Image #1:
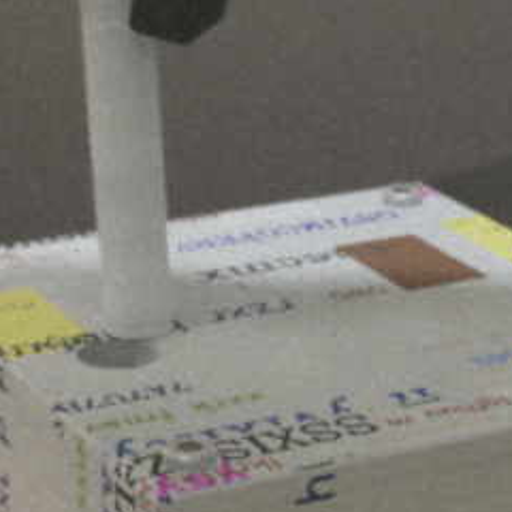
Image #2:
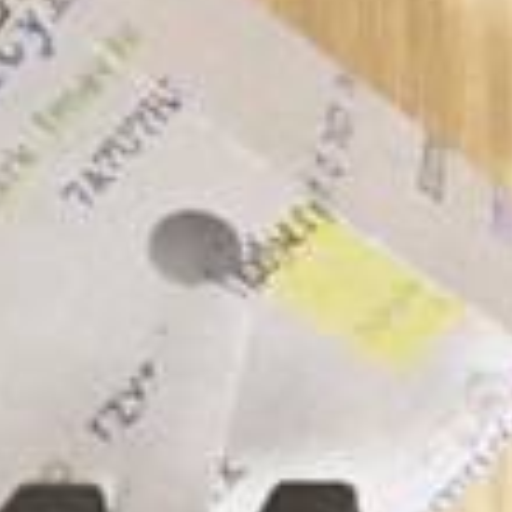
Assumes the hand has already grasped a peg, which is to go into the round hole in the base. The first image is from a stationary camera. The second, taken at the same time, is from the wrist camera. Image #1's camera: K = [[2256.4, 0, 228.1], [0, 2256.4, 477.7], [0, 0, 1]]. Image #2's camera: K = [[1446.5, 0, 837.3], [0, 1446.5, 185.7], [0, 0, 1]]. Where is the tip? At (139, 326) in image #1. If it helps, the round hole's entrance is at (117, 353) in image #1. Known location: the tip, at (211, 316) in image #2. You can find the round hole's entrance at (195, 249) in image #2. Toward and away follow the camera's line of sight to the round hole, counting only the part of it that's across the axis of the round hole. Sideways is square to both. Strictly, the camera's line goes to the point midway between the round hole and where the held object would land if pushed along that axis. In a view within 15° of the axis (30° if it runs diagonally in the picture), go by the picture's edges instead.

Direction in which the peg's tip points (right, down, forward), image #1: [0.05, 0.91, 0.41]
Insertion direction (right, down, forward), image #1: [0.00, 0.91, 0.41]
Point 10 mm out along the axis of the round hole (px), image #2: (171, 309)
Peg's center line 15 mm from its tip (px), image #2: (186, 413)
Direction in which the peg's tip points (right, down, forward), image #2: [-0.25, -0.42, 0.87]
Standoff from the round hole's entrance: 0 mm
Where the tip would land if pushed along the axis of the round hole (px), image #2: (212, 314)
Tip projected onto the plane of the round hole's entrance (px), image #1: (139, 329)

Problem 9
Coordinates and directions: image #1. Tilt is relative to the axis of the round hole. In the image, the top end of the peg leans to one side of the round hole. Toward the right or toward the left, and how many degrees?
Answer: Toward the left, 2.7°

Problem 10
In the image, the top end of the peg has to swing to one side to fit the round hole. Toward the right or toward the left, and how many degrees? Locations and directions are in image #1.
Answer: Toward the right, 2.7°

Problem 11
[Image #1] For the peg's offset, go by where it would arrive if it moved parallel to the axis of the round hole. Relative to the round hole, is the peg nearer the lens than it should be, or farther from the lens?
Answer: Farther

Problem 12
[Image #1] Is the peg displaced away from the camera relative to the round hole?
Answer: Yes

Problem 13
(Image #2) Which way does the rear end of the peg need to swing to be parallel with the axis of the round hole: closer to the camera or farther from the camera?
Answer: Farther

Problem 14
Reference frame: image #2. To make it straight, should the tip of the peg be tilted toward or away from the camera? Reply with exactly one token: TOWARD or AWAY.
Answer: TOWARD
